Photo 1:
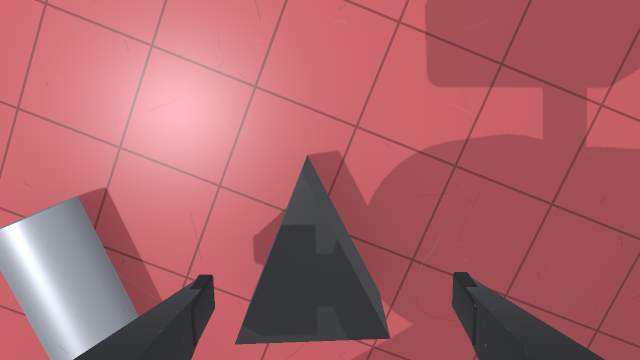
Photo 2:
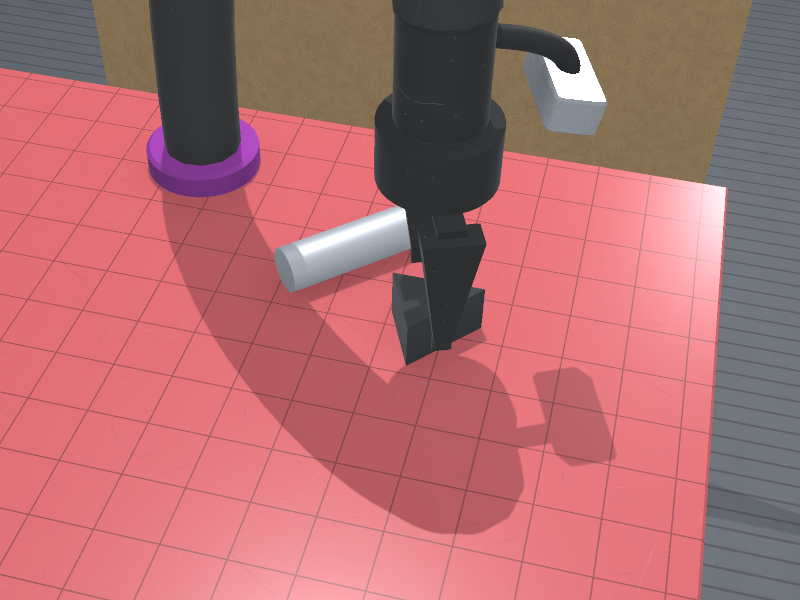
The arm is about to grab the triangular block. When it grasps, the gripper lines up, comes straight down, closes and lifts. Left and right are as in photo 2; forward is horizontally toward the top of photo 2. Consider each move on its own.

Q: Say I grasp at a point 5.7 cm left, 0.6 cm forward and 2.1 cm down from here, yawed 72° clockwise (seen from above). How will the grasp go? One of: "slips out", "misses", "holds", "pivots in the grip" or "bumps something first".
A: bumps something first

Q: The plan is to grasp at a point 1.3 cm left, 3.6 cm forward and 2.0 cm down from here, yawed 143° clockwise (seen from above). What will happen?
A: A finger hits the triangular block on the way in.

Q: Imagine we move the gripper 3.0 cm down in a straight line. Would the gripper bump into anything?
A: No

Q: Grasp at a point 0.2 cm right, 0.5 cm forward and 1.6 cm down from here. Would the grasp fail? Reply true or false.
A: false

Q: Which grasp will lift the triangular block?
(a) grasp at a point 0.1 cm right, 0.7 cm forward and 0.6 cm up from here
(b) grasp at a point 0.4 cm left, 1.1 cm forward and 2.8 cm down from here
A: (b)
